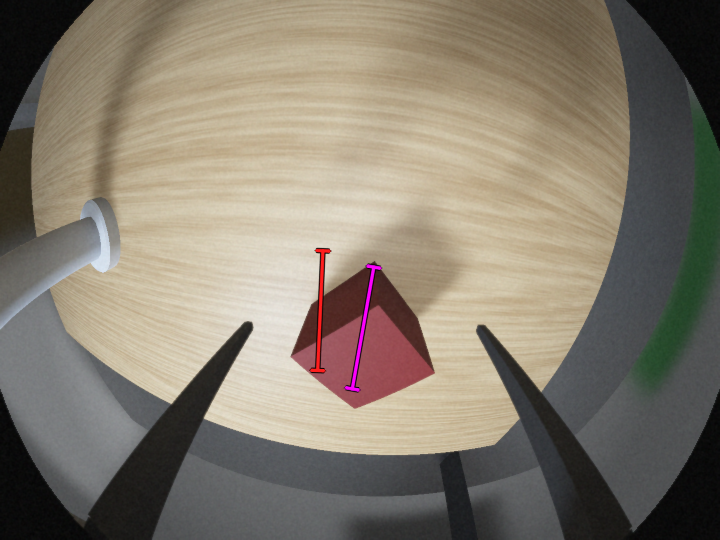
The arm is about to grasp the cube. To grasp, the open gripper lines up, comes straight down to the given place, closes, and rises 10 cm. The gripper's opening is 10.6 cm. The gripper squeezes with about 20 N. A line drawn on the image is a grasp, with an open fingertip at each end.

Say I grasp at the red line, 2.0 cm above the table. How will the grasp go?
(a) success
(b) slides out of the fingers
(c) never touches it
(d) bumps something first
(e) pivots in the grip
b
